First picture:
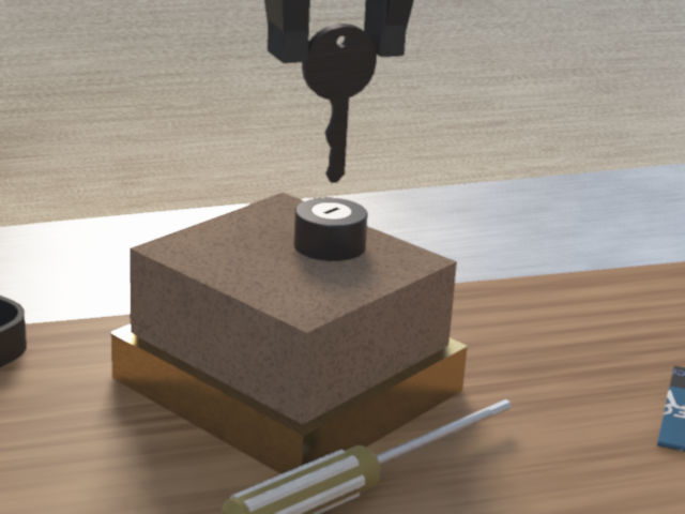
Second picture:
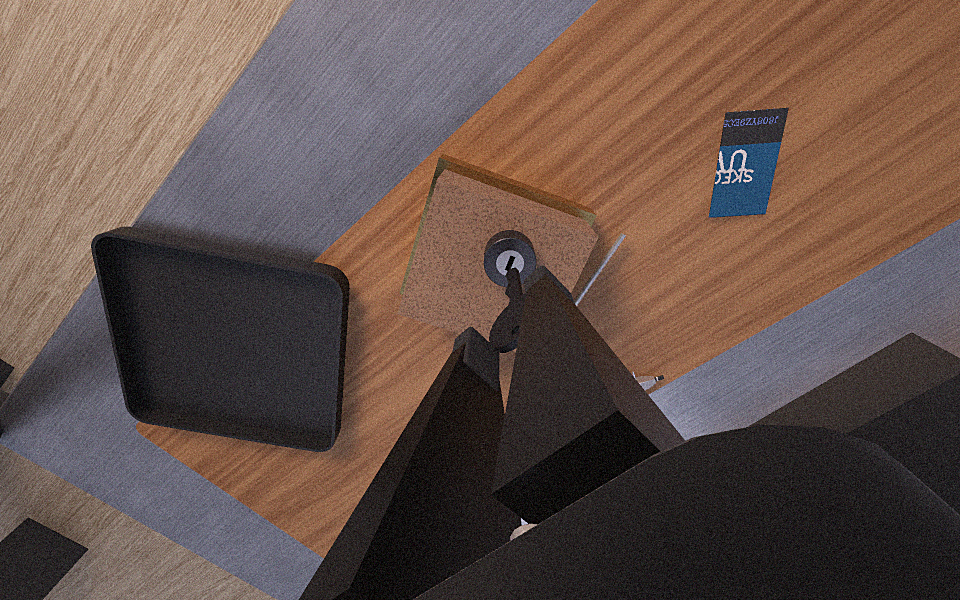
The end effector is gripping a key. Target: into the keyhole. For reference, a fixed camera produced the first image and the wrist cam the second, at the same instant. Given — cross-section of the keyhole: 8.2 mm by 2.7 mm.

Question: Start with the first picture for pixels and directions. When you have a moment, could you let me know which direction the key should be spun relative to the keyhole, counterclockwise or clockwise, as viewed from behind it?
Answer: Counterclockwise
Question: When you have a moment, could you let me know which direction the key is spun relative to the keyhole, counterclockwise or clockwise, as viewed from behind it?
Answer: Clockwise
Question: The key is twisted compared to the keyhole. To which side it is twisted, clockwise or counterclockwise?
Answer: Clockwise
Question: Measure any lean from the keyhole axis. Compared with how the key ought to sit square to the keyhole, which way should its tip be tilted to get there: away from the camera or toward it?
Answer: Toward it
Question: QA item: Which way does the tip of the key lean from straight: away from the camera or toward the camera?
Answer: The tip leans 3° away from the camera.
